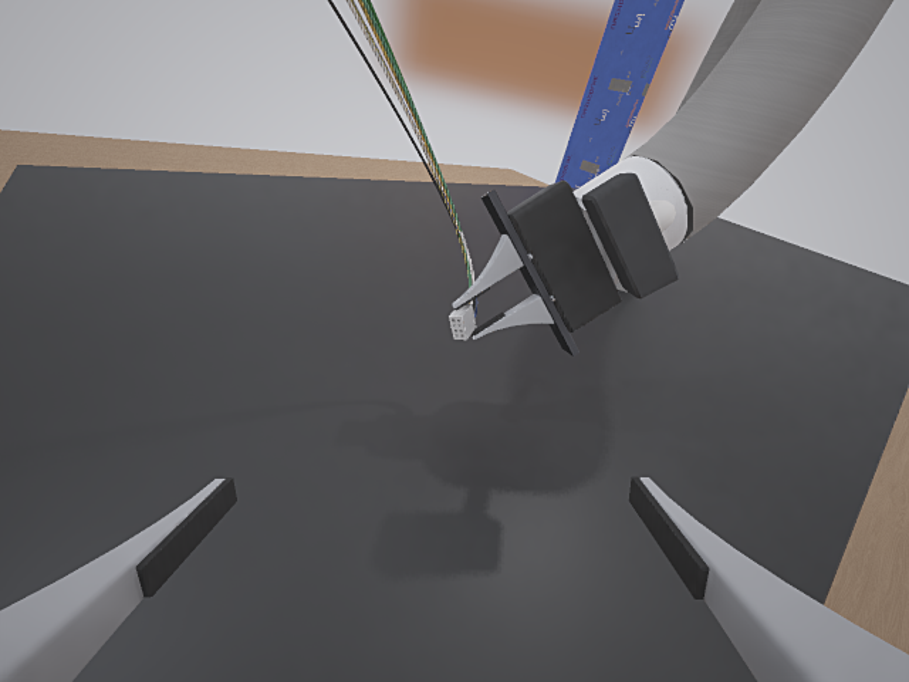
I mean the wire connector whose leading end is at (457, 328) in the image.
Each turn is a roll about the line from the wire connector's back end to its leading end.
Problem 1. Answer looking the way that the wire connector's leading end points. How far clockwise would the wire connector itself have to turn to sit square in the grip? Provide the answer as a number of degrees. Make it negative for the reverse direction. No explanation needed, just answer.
21.4
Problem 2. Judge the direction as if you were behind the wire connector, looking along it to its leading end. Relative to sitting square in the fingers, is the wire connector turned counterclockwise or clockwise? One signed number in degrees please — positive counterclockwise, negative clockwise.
21.4
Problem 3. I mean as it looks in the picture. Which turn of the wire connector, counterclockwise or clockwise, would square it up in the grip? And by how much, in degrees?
21.4° counterclockwise
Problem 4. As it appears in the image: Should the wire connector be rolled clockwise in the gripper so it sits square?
no
